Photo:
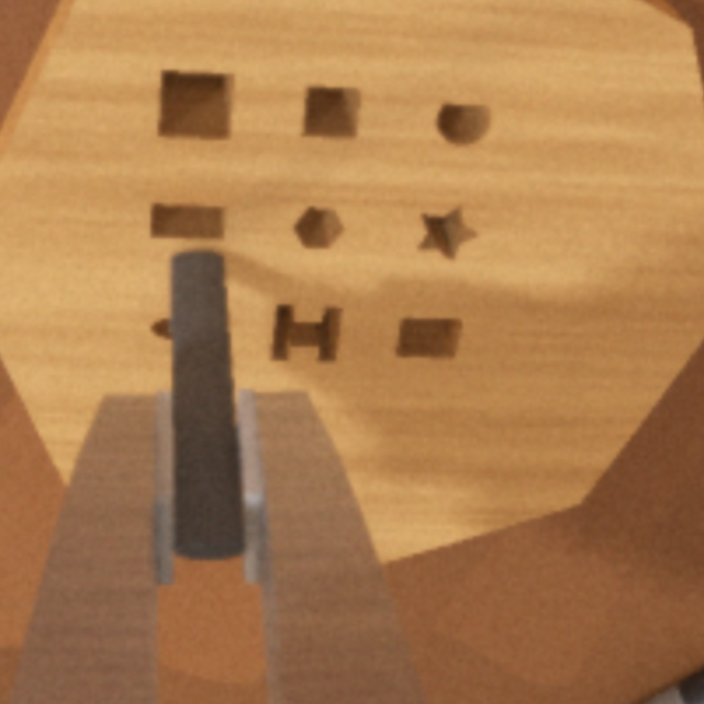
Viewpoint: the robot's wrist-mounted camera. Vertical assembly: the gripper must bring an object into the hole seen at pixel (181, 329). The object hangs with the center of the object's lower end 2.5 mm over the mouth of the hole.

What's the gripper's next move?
Tilt the object's tail end 2.1° toward the camera, pivoting on its tip. Twist it 4.1° clockwise, as seen from its tail end. Move the object 2.8 mm left and 14.5 mm away from the camera. Then push it straight in.
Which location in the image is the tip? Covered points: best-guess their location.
(197, 259)
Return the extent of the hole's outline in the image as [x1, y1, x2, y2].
[151, 317, 210, 341]
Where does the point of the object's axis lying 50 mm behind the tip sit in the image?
(206, 468)
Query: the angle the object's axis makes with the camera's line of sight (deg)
32.0°
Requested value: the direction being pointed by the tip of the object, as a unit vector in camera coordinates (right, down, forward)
[-0.02, -0.47, 0.88]
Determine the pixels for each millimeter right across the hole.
6.2
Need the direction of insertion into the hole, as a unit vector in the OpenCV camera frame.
[-0.01, -0.43, 0.90]
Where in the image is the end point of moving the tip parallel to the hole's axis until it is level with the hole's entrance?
(196, 251)
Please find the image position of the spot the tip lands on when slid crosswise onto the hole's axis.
(181, 337)
